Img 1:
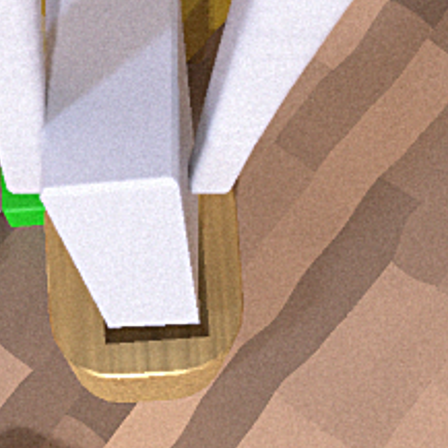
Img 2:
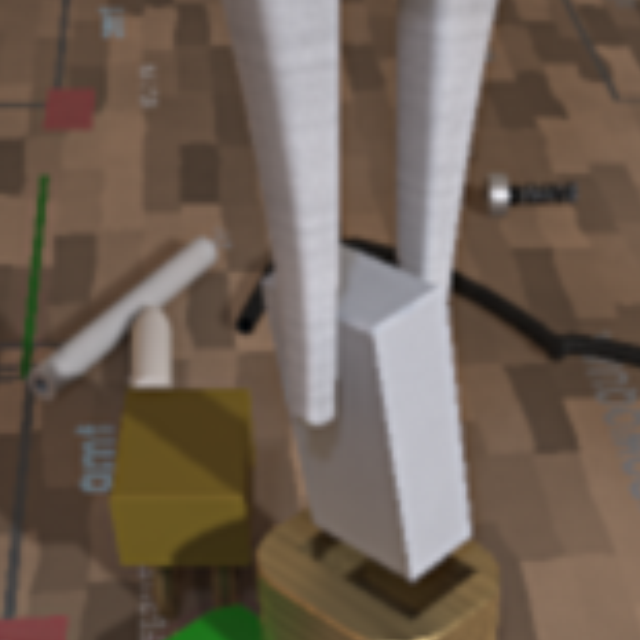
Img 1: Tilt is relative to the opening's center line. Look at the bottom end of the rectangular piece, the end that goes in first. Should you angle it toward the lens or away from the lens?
away
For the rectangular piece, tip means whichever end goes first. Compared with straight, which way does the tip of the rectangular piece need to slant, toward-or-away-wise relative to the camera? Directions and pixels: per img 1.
Away from the camera
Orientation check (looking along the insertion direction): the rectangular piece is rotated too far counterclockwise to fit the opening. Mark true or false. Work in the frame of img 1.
False
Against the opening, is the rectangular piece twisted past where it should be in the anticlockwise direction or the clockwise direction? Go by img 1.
clockwise
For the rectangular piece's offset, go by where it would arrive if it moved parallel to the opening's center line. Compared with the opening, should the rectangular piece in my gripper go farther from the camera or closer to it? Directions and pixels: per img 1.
It should go farther from the camera.
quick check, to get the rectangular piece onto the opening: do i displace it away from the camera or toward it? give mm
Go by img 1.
away from the camera, 1 mm
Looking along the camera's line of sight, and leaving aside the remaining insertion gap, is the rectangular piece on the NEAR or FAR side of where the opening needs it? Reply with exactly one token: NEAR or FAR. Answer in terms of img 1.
NEAR
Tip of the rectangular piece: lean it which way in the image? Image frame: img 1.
Left
